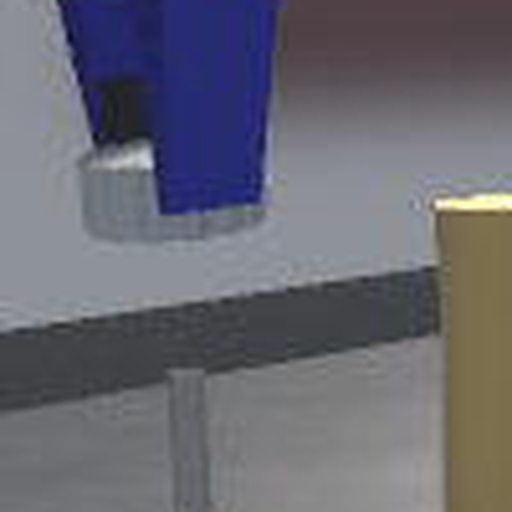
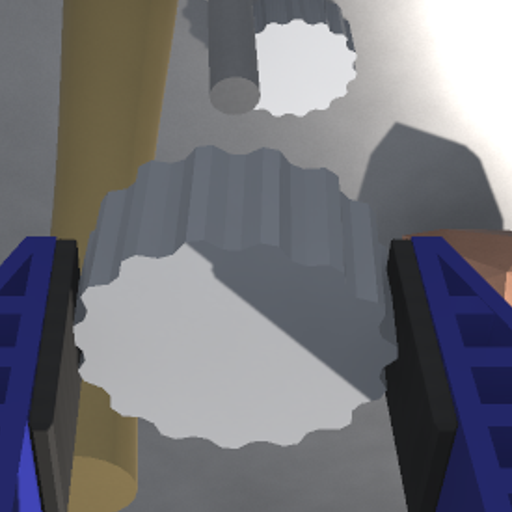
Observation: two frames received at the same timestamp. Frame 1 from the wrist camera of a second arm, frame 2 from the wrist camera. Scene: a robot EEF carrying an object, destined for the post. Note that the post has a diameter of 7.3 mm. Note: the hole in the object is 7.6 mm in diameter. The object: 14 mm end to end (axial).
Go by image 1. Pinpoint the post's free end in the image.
(185, 372)

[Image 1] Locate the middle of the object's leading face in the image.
(177, 223)

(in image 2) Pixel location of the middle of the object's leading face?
(236, 255)

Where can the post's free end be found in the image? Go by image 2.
(235, 96)

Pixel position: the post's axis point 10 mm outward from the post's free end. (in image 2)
(237, 145)

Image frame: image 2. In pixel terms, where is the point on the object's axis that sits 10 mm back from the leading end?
(232, 324)

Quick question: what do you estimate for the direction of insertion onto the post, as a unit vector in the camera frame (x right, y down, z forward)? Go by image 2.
[0.00, -0.61, 0.79]

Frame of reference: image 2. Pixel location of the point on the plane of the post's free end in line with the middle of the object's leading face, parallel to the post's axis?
(228, 94)

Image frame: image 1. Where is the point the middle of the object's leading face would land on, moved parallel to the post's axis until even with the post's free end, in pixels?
(185, 373)

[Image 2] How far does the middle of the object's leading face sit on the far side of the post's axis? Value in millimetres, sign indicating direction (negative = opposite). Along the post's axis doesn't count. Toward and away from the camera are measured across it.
-0.4

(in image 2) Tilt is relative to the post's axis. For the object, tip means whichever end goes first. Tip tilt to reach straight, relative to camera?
3° toward the camera.

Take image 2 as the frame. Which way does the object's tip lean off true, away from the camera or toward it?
Away

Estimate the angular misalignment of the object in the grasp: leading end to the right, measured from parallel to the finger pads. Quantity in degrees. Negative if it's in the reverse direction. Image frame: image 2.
5

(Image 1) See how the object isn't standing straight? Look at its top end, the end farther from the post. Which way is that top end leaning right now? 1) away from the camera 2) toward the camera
2

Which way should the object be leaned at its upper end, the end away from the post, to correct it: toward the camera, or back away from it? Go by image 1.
Back away from it

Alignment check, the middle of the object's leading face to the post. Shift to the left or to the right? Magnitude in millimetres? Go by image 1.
0.1 mm right
